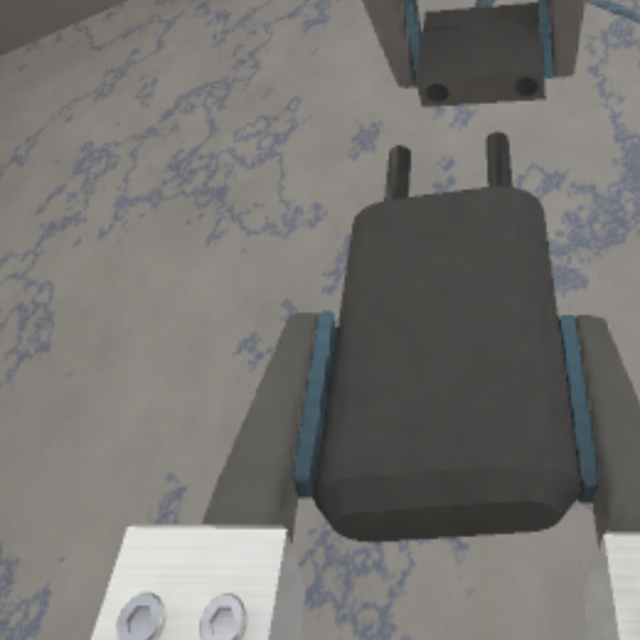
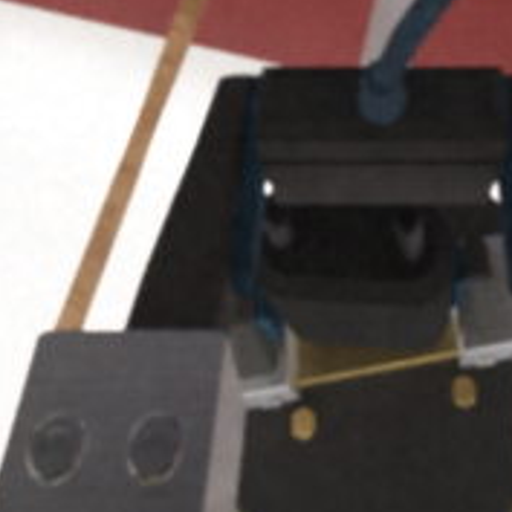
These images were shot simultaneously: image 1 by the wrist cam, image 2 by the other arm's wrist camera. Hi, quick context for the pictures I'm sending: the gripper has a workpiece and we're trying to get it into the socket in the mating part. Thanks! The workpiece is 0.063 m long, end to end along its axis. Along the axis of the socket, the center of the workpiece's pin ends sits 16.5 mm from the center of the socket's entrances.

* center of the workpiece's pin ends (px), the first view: (448, 145)
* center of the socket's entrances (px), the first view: (481, 90)
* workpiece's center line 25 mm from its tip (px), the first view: (447, 255)
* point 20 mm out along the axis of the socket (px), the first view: (479, 161)
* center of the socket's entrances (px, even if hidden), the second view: (381, 170)
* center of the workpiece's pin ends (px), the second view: (340, 214)
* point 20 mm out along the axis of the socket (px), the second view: (381, 210)
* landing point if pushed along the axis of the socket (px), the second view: (335, 181)
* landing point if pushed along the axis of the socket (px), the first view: (452, 87)
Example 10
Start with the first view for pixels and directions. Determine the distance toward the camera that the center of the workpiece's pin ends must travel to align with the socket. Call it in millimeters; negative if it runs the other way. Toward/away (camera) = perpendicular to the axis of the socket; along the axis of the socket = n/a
0
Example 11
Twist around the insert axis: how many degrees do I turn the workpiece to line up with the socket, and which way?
3°, clockwise
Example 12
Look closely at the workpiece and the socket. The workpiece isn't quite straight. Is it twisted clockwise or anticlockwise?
anticlockwise
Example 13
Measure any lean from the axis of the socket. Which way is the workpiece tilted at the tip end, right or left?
Left
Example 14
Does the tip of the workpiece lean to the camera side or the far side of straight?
It leans to the far side, by 2°.
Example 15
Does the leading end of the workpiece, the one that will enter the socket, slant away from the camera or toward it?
away
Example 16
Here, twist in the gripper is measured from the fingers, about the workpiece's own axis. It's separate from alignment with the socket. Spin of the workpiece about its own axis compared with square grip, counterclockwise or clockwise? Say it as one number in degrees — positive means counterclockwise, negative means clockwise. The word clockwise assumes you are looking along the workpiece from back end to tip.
12
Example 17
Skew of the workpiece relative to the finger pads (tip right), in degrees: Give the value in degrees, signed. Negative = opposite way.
0
